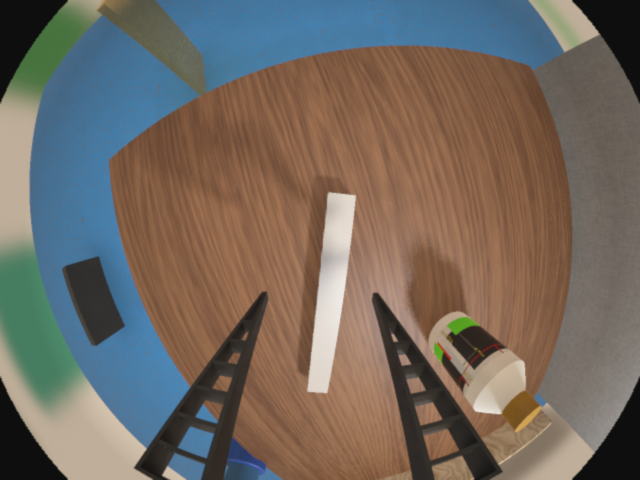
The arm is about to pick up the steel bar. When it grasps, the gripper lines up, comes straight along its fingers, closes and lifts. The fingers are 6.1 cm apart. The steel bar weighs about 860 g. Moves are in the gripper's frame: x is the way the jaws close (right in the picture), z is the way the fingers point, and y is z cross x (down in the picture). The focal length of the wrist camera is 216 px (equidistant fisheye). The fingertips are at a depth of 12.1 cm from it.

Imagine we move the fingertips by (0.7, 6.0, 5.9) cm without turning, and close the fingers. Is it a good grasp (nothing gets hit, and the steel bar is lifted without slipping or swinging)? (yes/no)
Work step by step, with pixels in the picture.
Open fingertips: (295, 308) and (358, 308)
Their height above the table: 0.9 cm
Way in: clear.
The fingers overlap it by 1.6 cm from their tips.
Width at the pads: 2.2 cm
Once gripped, the pads press on it about 5° from head-on.
Weight: about 860 g
Center of mass: (327, 308)
The pads can hold that.
Answer: yes

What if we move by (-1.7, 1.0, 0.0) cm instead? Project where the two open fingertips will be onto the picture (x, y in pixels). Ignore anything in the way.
(244, 306) and (342, 310)

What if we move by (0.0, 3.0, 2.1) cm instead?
(278, 309) and (361, 310)
